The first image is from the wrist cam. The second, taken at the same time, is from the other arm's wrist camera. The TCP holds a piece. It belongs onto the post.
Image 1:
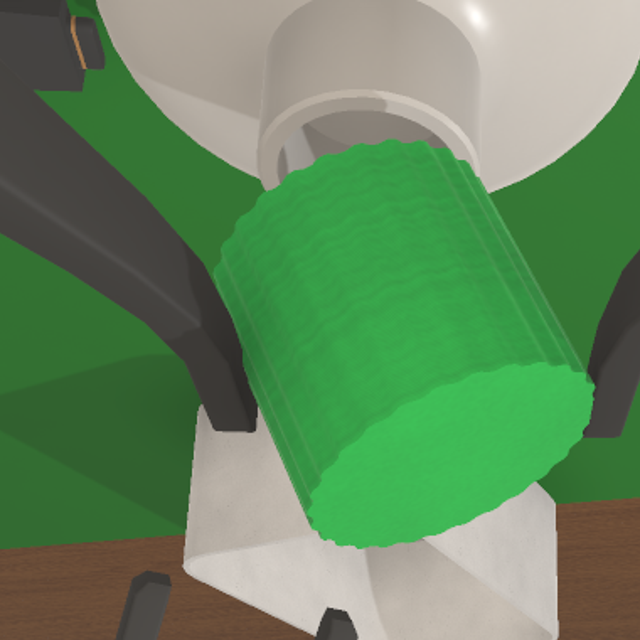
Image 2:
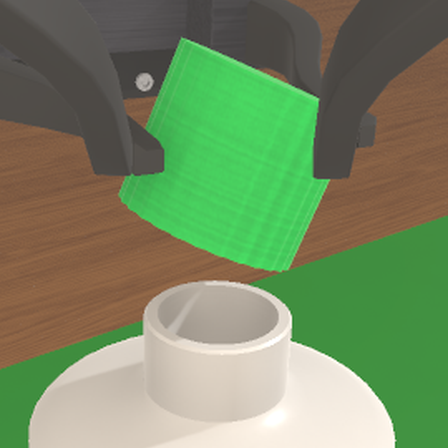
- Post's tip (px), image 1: (369, 178)
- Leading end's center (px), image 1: (353, 257)
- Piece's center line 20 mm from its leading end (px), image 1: (415, 383)
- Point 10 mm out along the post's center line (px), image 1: (366, 240)
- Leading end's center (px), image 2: (205, 229)
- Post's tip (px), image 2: (218, 313)
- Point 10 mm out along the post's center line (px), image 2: (220, 269)
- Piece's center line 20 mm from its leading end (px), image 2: (245, 136)
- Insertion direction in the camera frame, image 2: [-0.05, 0.86, 0.50]
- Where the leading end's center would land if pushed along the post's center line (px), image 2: (202, 302)
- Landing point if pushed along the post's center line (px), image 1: (358, 150)
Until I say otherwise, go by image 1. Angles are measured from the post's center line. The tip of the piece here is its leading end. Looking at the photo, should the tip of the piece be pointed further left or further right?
It should be pointed further right.
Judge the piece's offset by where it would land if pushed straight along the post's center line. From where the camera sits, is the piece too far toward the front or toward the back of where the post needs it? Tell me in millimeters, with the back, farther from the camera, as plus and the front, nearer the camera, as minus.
-5.1 mm
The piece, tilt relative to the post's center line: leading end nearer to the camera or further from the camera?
Further
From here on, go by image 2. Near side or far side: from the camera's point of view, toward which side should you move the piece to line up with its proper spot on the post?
Near side
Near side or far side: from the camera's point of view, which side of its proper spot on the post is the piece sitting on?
Far side
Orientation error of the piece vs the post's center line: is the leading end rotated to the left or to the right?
Left
